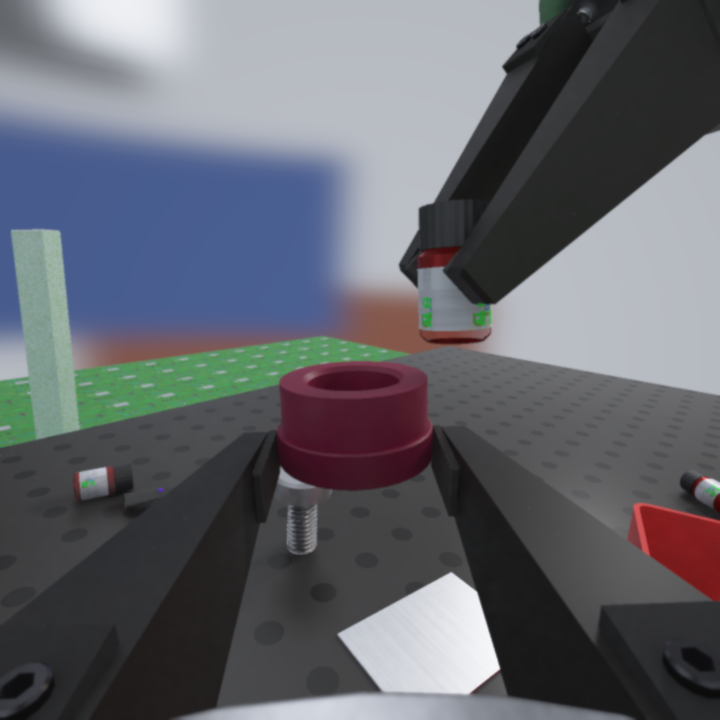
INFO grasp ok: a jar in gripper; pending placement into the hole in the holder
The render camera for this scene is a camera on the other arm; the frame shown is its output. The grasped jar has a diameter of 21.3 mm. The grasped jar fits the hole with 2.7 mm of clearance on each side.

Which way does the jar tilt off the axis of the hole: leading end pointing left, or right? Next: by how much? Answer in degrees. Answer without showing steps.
right, 1°
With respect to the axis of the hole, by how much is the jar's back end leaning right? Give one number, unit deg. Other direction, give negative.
-1
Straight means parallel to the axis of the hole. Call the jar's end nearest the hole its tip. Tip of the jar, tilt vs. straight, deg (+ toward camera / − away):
3°
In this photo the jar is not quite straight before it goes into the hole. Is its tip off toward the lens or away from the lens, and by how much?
Toward the lens, 3°
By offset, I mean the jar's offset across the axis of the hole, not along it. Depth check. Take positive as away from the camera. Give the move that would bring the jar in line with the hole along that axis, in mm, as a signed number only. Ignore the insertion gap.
-11.2
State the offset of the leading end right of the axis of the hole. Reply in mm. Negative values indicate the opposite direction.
+30.0
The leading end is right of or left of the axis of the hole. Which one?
right
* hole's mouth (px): [353, 376]
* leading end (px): [454, 340]
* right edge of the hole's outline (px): [399, 376]
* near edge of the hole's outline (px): [347, 389]
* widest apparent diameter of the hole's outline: 92 px
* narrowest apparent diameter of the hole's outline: 23 px
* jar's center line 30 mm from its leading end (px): [453, 239]
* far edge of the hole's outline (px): [358, 366]
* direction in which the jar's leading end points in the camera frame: [0.04, 0.99, 0.16]
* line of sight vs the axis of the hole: 76°
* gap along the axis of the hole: 8.5 mm
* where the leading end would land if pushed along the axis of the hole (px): [454, 367]
